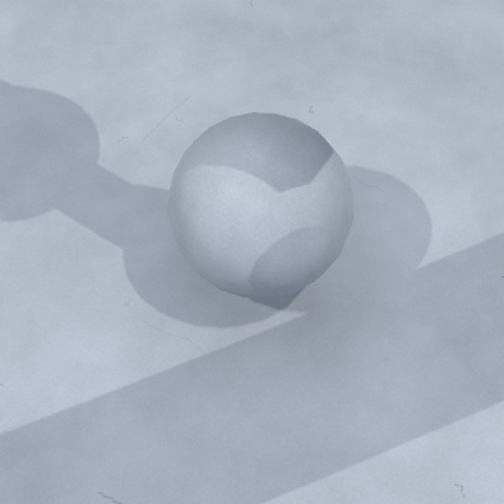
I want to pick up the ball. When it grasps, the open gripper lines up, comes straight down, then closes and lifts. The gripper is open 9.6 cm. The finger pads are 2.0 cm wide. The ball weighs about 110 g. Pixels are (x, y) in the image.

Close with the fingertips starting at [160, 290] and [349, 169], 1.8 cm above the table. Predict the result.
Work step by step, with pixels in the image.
Way in: clear.
The fingers overlap it by 5.3 cm from their tips.
Width at the pads: 7.0 cm
Once gripped, the pads press on it head-on.
Weight: about 110 g
Center of mass: [260, 205], 0.2 cm horizontally from the middle of where it's gripped
The pads can hold that.
Answer: It's held firmly, and lifts cleanly.
